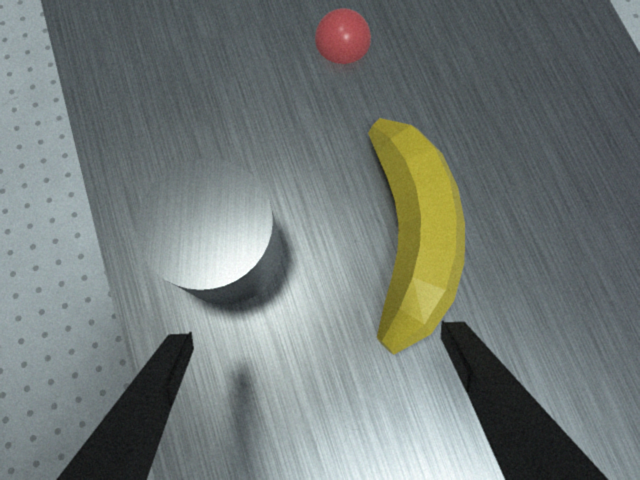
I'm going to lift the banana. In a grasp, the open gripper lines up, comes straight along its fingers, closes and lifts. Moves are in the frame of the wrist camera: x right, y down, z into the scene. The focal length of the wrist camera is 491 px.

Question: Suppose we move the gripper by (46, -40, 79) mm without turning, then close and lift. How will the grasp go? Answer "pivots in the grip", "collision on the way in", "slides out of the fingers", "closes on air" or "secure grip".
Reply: secure grip

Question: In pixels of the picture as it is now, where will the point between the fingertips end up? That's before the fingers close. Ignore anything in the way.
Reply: (409, 226)
